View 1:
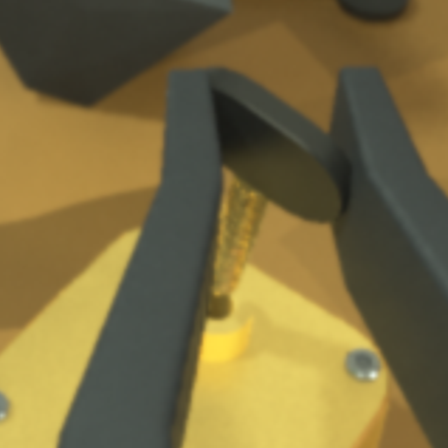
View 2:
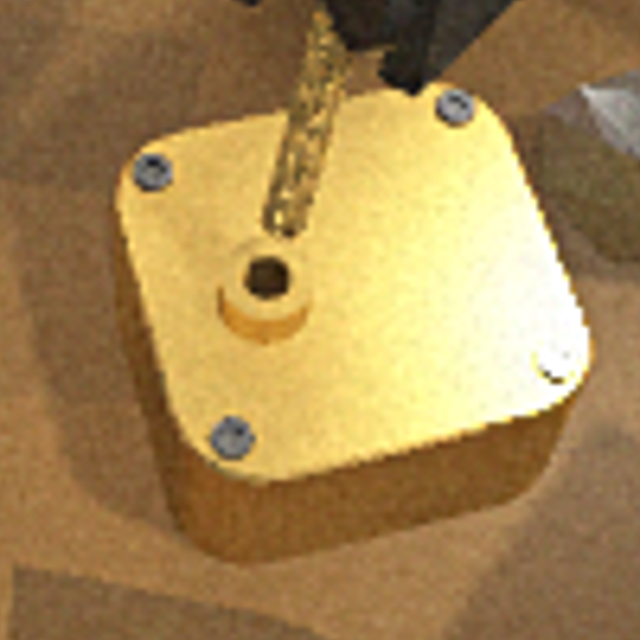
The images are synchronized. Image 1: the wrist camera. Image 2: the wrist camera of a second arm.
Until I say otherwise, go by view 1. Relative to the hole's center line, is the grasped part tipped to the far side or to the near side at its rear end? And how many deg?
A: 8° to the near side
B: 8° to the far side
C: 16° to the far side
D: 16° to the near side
D
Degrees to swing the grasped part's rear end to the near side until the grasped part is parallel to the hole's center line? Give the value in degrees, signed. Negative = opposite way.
-16
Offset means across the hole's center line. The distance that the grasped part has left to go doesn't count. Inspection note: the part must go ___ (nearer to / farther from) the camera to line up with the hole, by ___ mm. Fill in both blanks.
Farther from, 2.2 mm
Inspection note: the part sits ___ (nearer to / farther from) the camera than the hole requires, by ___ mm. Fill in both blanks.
Nearer to, 2.2 mm
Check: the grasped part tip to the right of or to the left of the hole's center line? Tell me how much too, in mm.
0.5 mm right
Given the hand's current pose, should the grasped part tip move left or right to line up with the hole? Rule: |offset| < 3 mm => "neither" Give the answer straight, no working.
neither
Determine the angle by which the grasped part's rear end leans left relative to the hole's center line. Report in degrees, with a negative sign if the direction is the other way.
-5
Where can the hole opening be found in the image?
(215, 303)
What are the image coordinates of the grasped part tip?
(221, 278)
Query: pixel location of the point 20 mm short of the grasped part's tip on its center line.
(243, 213)
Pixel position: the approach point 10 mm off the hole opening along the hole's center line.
(220, 255)
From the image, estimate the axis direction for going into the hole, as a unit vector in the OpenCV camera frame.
[0.01, 0.80, 0.60]
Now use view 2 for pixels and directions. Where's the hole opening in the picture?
(267, 277)
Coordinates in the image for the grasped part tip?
(282, 225)
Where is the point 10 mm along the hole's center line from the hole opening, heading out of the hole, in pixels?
(272, 231)
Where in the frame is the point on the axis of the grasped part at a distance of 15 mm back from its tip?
(310, 122)
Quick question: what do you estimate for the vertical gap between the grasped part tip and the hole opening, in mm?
8.1
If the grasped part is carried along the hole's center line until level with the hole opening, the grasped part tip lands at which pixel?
(277, 262)
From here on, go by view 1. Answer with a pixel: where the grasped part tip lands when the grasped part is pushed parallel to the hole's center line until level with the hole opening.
(217, 316)
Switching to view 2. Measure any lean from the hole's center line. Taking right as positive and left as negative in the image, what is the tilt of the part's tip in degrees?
-6°
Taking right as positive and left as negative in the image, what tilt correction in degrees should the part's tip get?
6°
